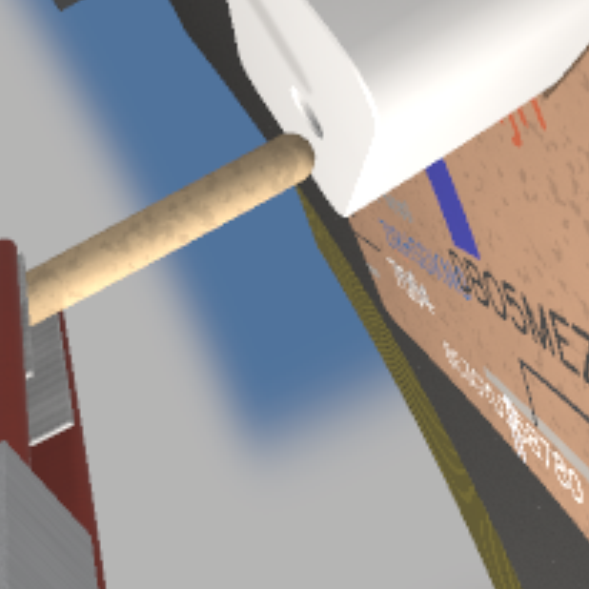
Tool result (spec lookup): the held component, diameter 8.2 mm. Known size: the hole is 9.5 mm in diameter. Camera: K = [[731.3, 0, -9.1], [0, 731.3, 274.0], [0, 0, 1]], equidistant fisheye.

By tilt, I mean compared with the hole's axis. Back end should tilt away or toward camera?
away
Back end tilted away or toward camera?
toward
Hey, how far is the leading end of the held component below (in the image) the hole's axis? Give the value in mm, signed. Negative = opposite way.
5.3
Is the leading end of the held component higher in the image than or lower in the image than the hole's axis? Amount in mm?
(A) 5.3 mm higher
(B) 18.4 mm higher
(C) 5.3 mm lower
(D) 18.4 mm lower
C
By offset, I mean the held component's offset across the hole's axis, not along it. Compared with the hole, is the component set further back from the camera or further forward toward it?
Further forward
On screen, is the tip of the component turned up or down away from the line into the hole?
down
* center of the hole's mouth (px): (307, 113)
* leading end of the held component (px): (310, 147)
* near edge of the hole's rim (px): (311, 109)
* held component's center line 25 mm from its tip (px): (181, 217)
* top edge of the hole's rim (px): (293, 90)
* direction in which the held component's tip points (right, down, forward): [0.87, -0.47, -0.16]
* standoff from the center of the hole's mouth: 4.4 mm
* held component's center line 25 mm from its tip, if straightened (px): (183, 223)
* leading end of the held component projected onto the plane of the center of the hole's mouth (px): (332, 133)
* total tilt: 8°
